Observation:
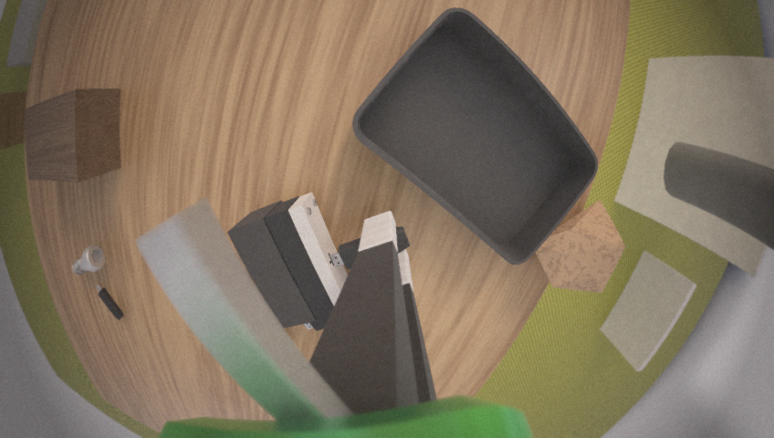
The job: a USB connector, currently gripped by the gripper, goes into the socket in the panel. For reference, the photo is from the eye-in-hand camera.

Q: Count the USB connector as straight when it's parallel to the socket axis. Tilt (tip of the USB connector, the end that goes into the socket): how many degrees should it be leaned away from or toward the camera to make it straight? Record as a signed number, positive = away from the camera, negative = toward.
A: -4°
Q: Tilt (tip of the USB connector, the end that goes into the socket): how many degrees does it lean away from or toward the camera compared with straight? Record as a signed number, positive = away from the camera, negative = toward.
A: 4°
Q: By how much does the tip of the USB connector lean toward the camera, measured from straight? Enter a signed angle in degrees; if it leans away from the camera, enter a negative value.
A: -4°
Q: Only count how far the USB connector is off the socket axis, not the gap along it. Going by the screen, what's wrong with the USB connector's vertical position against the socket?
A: It's low
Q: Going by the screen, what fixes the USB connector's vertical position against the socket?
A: Bring it higher
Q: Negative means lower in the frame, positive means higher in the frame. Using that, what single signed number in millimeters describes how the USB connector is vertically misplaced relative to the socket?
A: -1.2 mm
